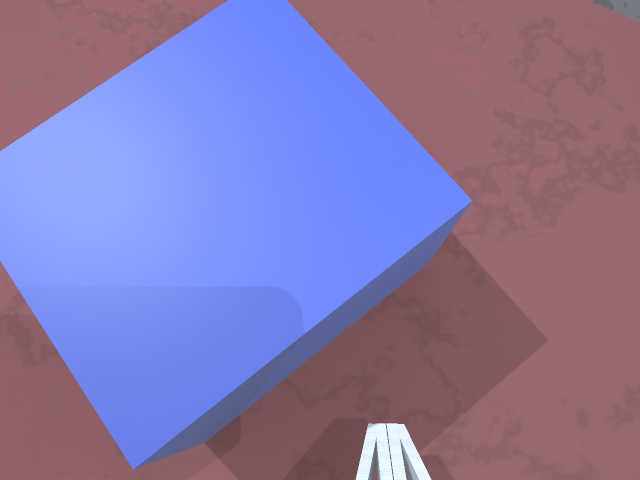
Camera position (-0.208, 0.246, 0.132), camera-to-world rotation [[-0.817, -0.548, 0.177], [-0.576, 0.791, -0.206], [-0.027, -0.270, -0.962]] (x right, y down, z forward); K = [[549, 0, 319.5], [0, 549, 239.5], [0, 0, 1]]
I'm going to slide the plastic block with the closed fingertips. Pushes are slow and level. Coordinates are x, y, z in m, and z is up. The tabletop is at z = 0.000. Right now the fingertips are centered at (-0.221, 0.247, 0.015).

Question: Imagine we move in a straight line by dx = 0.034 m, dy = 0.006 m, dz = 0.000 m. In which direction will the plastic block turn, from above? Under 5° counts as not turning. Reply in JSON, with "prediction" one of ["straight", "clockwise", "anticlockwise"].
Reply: {"prediction": "clockwise"}

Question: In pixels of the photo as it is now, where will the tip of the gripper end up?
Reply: (232, 362)
